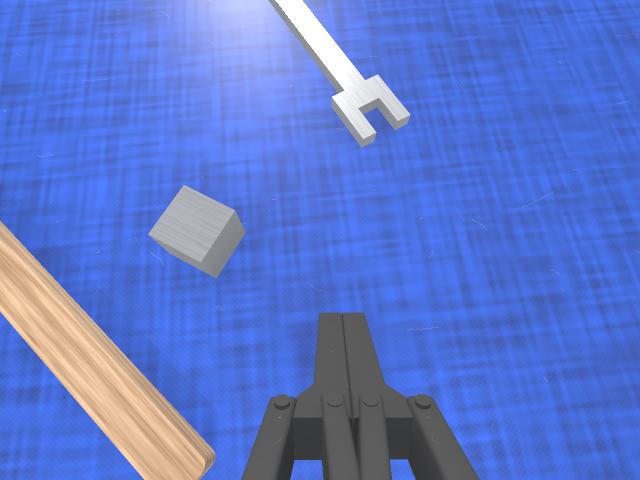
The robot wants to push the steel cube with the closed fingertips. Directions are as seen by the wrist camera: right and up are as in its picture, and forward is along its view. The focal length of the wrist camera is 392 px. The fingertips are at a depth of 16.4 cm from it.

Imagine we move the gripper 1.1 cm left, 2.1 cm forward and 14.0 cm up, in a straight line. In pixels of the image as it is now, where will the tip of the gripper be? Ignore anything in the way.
(314, 22)

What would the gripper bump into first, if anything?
Nothing

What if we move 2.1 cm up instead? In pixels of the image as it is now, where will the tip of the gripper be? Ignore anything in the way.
(341, 280)
